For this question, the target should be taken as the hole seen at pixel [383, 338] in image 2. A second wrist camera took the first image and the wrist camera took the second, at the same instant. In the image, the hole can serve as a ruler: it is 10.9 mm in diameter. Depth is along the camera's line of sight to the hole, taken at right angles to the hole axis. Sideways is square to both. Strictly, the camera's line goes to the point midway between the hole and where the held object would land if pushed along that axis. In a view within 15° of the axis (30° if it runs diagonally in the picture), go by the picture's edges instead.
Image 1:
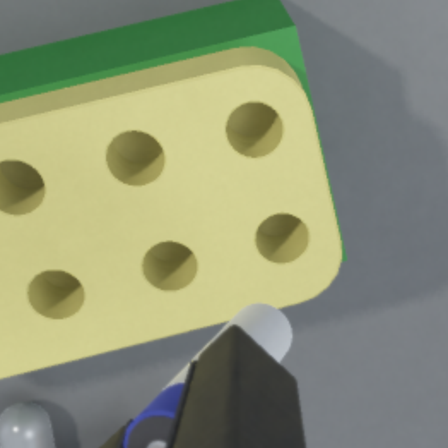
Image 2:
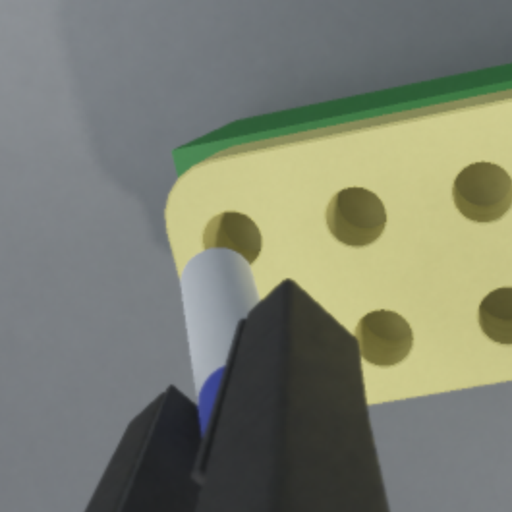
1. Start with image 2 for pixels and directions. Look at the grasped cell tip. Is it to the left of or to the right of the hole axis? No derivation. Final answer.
left
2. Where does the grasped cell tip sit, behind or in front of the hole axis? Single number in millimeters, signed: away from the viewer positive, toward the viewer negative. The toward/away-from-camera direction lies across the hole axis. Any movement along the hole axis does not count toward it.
-7.0
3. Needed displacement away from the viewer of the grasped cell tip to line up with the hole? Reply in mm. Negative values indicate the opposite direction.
7.0
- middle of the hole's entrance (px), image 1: x=135, y=159
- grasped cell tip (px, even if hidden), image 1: x=262, y=332
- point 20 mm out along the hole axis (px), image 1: x=128, y=195
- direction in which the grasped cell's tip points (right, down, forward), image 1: [0.18, -0.26, 0.95]
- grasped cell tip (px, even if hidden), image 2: x=216, y=279
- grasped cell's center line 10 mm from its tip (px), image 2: x=223, y=308
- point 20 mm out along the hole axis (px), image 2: x=370, y=378
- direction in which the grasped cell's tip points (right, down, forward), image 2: [-0.27, -0.35, 0.90]
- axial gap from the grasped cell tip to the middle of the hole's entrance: 34.1 mm
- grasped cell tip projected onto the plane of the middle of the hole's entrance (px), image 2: x=266, y=228
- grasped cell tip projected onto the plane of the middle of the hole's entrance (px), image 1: x=250, y=252
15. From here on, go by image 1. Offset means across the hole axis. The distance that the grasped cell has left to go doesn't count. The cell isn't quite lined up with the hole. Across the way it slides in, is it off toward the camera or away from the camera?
away
